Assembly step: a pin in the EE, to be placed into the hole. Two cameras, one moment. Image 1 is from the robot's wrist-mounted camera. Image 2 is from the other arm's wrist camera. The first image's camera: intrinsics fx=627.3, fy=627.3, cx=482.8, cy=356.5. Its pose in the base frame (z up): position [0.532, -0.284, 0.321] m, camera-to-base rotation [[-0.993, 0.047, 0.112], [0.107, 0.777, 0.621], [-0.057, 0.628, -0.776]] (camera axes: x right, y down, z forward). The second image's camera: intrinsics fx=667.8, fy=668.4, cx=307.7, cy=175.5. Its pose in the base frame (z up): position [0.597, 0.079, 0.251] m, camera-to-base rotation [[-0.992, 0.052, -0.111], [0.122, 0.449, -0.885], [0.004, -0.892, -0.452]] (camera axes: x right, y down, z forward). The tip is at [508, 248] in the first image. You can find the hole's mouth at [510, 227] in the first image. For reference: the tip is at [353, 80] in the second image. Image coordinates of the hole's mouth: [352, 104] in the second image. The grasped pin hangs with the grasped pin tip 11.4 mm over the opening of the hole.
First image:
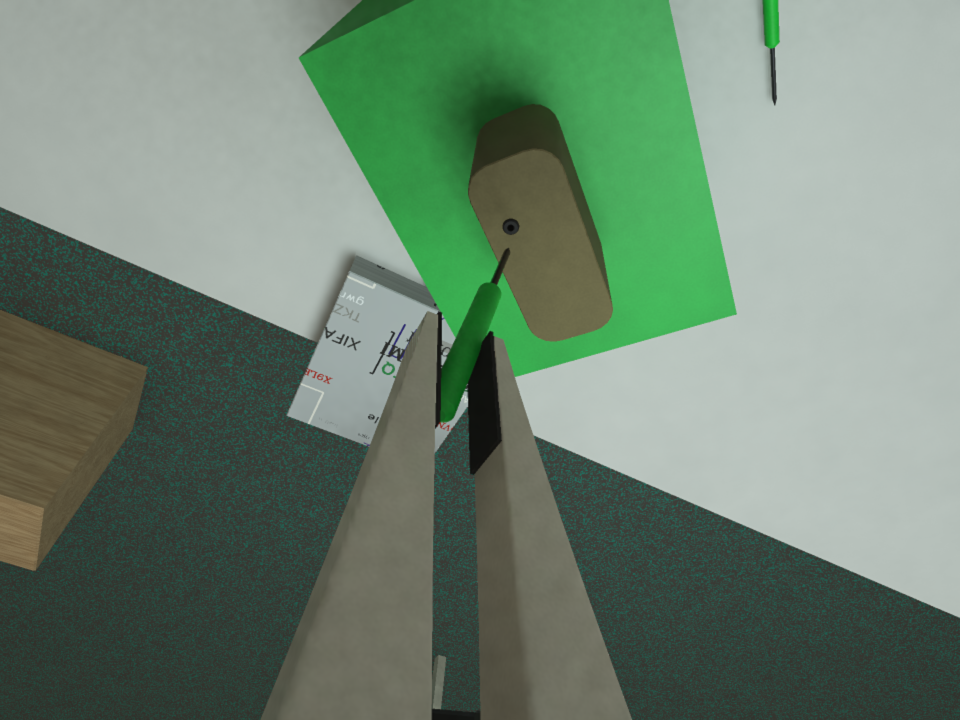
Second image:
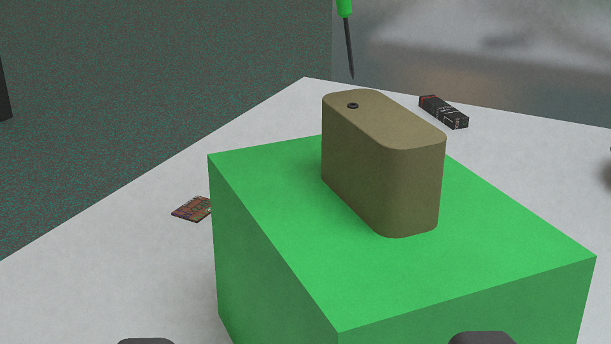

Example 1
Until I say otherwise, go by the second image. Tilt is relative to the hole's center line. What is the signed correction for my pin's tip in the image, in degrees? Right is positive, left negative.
-9°
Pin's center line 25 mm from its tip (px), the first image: [492, 286]
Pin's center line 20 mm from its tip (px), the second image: [347, 34]
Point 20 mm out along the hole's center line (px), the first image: [509, 261]
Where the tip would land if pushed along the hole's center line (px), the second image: [352, 104]
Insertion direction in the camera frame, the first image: [0.06, -0.63, 0.78]
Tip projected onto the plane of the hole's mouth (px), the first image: [509, 229]
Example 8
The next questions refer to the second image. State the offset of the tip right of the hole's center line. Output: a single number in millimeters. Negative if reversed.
-0.3
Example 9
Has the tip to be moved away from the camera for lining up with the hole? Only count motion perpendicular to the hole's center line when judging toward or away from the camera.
Yes
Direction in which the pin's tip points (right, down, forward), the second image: [0.15, 0.92, 0.37]
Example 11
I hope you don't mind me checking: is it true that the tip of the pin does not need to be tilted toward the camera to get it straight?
Yes
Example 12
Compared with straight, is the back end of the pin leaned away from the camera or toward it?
Away from the camera
